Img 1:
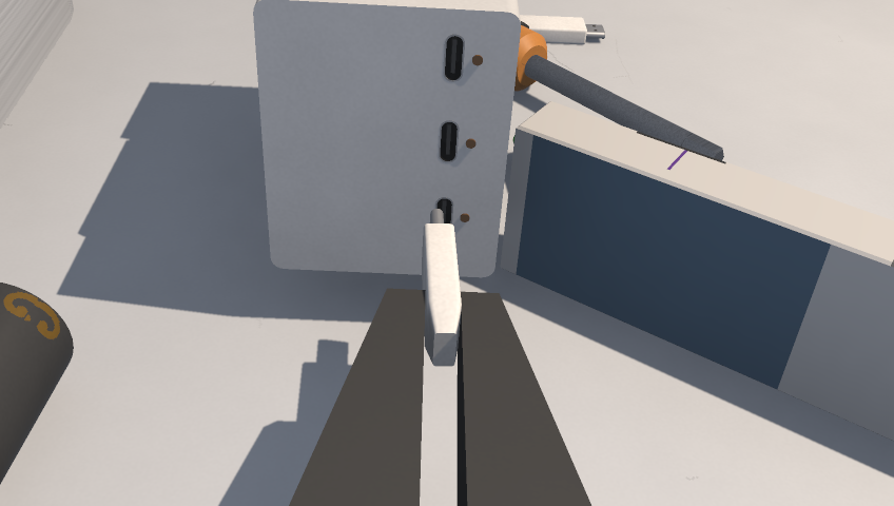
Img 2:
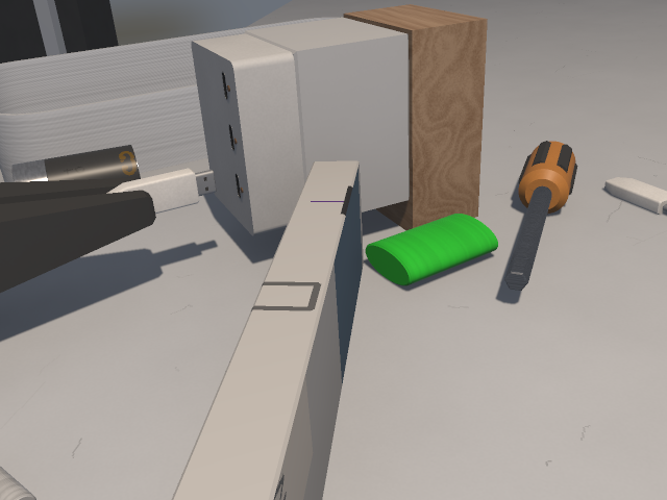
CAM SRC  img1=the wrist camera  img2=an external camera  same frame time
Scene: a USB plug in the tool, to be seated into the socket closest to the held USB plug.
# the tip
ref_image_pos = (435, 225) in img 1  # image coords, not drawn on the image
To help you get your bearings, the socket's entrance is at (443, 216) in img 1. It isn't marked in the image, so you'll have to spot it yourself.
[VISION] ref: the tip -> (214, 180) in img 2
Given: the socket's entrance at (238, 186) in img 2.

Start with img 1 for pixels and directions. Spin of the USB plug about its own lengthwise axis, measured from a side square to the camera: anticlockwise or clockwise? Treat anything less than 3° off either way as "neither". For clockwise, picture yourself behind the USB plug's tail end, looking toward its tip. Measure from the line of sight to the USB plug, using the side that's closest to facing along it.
clockwise
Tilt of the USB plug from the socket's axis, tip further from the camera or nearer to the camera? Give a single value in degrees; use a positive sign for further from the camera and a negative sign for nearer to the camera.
0.1
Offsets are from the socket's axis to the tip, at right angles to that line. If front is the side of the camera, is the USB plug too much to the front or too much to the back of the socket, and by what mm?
Too much to the front, 3.3 mm.
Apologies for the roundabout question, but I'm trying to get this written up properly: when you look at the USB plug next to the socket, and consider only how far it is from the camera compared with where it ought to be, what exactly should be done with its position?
Move it farther from the camera
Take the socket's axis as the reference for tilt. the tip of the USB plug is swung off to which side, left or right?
left
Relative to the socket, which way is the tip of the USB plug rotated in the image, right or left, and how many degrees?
Left, 3.0 degrees
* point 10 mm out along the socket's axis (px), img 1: (443, 245)
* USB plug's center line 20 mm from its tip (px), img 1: (440, 289)
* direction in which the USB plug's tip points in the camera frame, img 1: [-0.05, -0.60, 0.80]
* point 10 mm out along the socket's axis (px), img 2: (210, 192)
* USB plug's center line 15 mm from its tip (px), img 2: (171, 190)
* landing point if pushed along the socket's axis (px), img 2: (235, 176)
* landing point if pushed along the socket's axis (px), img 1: (436, 203)
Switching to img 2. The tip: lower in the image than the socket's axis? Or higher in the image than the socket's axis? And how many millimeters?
higher, 3.6 mm
